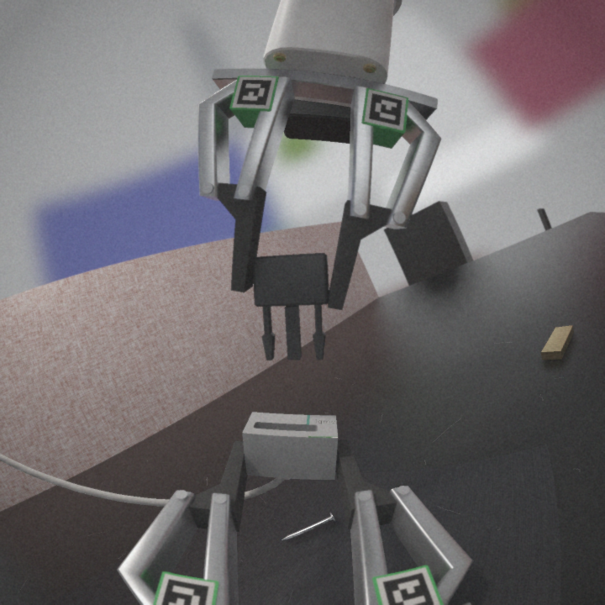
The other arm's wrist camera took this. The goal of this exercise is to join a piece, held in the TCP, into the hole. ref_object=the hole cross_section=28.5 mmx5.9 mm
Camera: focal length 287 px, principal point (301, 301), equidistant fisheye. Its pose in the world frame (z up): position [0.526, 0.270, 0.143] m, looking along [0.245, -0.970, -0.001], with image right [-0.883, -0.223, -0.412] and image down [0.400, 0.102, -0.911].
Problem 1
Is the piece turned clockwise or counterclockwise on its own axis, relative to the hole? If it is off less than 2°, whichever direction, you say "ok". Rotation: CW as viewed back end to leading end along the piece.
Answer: clockwise
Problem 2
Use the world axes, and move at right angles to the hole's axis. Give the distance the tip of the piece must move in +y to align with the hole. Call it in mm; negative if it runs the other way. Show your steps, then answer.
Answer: Move right ≈ -4.2 mm, along [-0.87, -0.26, -0.41]
Move away from the camera ≈ -5.9 mm, along [0.24, -0.97, 0.11]
y: -4.2 × -0.26 + -5.9 × -0.97 = 6.8 mm
Final answer: 6.8
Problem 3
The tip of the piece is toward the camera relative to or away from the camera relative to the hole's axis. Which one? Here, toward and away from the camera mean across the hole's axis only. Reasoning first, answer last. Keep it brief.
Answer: Leading end at (294, 358), hole at (285, 426)
Gap along the axis ≈ 30.5 mm
Pushed straight in, it lands at (294, 420)
Its miss has a component of 6.4 px away from the camera
Scale that way ≈ 1.09 px/mm
Offset = 6.4 / 1.09 = 5.9 mm
Final answer: away
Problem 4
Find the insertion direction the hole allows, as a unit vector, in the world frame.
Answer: [0.43, 0.00, -0.90]
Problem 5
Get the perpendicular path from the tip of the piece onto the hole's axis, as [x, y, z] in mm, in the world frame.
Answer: [2.3, 6.8, 1.1]
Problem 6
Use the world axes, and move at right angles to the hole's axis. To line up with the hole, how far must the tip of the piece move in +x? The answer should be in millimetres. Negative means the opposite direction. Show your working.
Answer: Move right ≈ -4.2 mm, along [-0.87, -0.26, -0.41]
Move away from the camera ≈ -5.9 mm, along [0.24, -0.97, 0.11]
x: -4.2 × -0.87 + -5.9 × 0.24 = 2.2 mm
Final answer: 2.2
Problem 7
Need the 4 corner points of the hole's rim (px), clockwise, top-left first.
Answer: (255, 421), (317, 424), (317, 431), (252, 428)
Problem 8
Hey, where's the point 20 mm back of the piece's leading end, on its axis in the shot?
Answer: (292, 312)
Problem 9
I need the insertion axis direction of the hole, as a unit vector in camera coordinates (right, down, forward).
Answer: [-0.01, 0.99, 0.11]
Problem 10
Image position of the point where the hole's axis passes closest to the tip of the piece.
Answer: (284, 363)
